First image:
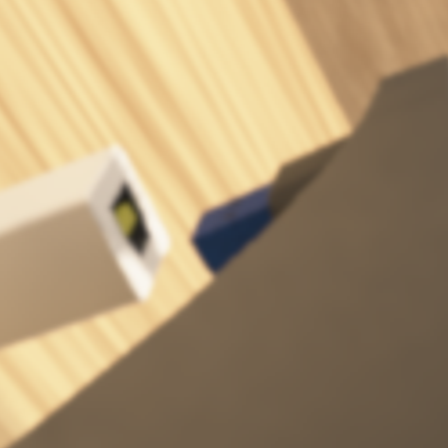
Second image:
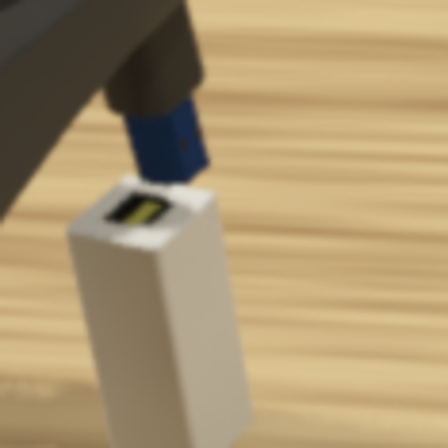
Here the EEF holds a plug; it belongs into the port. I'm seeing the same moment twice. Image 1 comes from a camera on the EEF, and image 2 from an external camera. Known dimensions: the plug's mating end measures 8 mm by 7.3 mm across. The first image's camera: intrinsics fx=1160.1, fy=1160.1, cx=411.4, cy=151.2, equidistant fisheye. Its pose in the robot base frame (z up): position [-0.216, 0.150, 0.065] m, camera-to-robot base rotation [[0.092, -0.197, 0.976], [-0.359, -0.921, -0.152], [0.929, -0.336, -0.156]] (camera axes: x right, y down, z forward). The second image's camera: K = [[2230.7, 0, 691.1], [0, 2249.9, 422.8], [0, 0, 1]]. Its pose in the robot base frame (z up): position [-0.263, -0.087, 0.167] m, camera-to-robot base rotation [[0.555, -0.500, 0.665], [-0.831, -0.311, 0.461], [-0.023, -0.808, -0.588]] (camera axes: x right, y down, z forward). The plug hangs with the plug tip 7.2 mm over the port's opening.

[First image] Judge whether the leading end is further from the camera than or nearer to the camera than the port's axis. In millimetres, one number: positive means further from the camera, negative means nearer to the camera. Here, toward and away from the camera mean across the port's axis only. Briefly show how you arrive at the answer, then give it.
The first image: leading end at [208, 250], port at [131, 220]
The second image: leading end at [178, 172], port at [140, 210]
Let g be the gap along the axis, d the offset away from the first image's camera, and s the offset downward in the first image
s ≈ 6.8 mm
In the first image it looks 7.7 mm out along the axis: 0.92 g + 0.39 d - 0.01 s = 7.7
In the second image it looks 6.0 mm across the axis (right is positive): 0.86 d + 0.51 s = 6.0
Solving: g = 7.2 mm, d = 2.9 mm
Answer: 2.9
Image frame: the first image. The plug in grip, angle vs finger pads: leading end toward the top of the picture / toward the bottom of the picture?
Down
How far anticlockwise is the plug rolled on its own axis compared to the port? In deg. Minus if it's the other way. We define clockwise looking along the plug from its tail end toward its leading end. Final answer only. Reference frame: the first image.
-1
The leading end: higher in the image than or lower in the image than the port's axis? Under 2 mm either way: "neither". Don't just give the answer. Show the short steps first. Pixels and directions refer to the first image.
Leading end at [208, 250], port at [131, 220]
Gap along the axis ≈ 7.2 mm
Pushed straight in, it lands at [158, 267]
Its miss has a component of 53.9 px toward the bottom of the picture
Scale that way ≈ 7.91 px/mm
Offset = 53.9 / 7.91 = 6.8 mm
Answer: Lower
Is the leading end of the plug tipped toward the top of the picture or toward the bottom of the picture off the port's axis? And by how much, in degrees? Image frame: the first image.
4 degrees down
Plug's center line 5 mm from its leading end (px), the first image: [241, 235]
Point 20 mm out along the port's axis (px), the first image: [274, 167]
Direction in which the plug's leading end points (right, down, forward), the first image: [-0.90, 0.40, 0.20]
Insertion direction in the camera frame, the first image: [-0.93, 0.34, 0.16]
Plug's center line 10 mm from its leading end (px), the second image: [161, 108]
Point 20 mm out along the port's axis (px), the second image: [115, 82]
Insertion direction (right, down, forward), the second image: [0.02, 0.81, 0.59]
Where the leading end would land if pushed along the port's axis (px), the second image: [186, 218]
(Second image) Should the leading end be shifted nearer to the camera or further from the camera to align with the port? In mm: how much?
4.3 mm further
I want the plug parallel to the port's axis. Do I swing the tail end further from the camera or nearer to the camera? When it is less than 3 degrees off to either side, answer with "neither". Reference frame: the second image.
neither
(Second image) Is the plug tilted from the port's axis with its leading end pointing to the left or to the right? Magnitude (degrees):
4 degrees right
